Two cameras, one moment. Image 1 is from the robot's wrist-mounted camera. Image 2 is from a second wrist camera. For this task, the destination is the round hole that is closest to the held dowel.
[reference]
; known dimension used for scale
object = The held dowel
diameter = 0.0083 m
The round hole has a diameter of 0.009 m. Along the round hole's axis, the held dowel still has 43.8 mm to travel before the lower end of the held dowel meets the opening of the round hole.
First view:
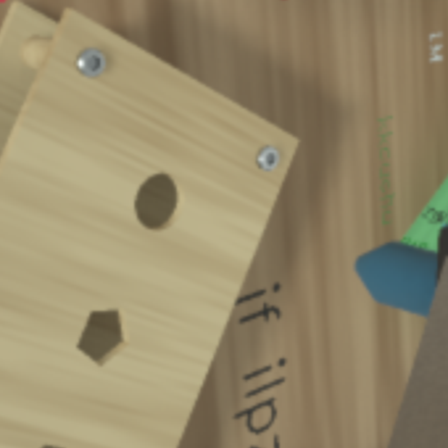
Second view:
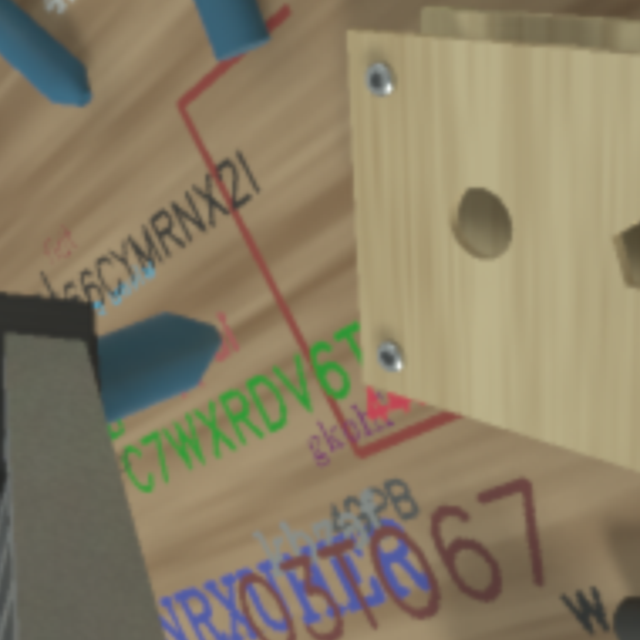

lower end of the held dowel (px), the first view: (362, 264)
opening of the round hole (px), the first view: (159, 202)
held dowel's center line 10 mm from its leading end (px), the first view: (419, 280)
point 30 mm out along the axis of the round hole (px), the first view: (291, 239)
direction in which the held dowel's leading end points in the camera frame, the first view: [-0.79, -0.19, 0.58]
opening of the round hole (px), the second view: (480, 223)
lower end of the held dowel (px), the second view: (212, 336)
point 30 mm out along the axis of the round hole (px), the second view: (302, 298)
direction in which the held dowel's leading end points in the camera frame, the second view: [0.80, -0.29, 0.52]
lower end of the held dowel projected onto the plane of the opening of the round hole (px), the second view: (484, 222)
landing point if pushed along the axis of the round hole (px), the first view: (160, 206)
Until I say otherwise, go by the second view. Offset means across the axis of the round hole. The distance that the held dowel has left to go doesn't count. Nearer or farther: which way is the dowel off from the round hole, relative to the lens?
Nearer
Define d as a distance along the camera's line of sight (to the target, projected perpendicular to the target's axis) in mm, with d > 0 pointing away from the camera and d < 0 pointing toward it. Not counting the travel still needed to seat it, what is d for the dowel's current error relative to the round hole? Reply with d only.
-1
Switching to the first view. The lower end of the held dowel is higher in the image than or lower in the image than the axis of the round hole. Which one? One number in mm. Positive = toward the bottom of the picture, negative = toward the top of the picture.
1
